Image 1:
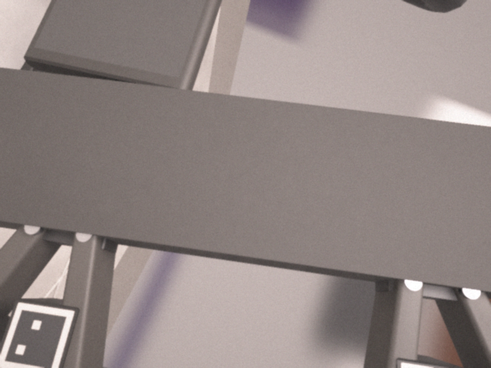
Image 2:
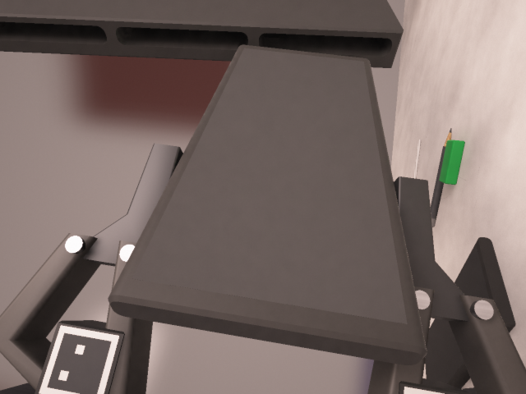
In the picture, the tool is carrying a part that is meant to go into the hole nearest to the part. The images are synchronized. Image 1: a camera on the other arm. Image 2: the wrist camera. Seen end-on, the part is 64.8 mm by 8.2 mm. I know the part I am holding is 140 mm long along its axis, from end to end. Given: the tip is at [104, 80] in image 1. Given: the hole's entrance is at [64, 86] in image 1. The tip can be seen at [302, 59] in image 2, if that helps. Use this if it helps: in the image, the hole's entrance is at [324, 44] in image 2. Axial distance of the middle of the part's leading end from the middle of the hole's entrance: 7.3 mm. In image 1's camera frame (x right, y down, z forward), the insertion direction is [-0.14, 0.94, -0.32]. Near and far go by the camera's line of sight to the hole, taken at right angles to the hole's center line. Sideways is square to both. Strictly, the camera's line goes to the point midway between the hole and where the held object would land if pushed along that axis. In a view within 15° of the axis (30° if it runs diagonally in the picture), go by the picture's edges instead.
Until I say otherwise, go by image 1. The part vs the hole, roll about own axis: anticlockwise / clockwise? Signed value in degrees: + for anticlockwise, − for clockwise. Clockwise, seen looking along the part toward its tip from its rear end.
-1
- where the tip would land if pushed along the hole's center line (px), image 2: [302, 52]
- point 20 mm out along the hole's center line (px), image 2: [328, 64]
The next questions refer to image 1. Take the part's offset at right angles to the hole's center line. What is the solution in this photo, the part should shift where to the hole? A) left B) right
A
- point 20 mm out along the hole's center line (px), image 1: [81, 41]
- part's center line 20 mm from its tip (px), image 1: [123, 35]
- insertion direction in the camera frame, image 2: [0.04, -0.75, 0.66]
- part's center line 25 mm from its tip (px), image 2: [299, 81]
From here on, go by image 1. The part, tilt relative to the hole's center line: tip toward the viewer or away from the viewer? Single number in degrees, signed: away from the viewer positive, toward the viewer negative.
+7
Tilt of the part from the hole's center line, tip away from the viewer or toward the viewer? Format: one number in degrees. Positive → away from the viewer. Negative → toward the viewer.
+7
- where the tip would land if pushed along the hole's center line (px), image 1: [99, 97]
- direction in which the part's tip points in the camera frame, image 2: [0.15, -0.68, 0.71]
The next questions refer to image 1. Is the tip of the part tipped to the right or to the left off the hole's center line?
left
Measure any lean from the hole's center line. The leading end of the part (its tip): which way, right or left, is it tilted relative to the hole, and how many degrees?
Left, 3°
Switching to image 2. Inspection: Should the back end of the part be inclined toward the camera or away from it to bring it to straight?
The back end should be inclined 6° away from the camera.
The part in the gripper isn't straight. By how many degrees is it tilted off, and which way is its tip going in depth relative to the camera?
6°, tip away from the camera
